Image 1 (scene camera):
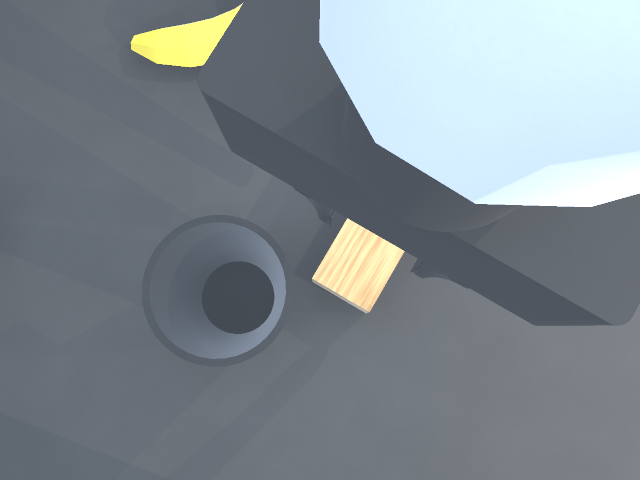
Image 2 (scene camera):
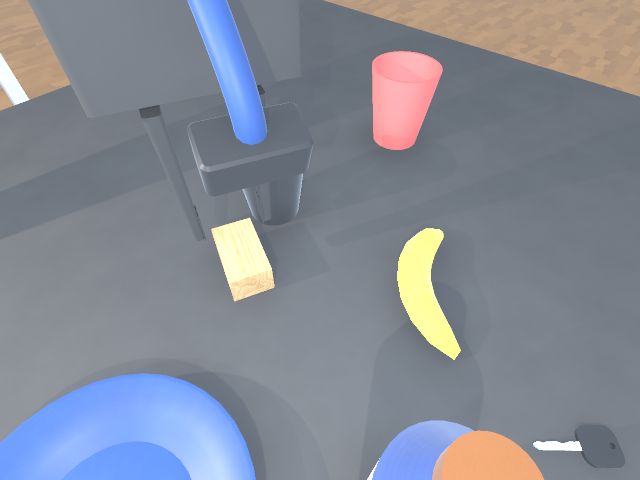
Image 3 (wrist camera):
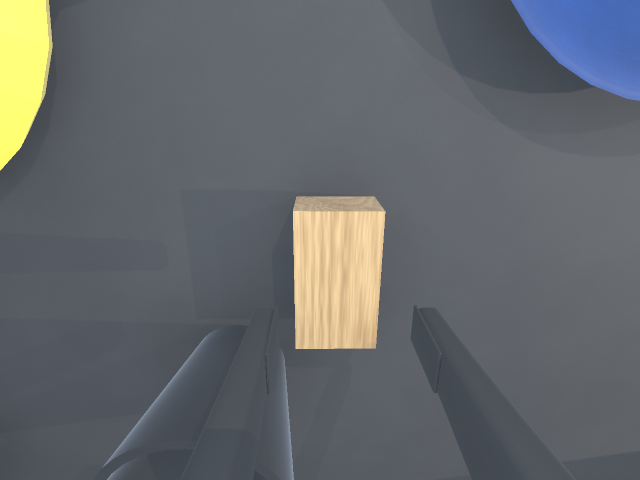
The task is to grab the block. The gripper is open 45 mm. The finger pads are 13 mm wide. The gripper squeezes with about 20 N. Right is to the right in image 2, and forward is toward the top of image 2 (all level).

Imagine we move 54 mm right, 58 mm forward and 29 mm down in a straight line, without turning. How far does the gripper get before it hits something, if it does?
About 65 mm
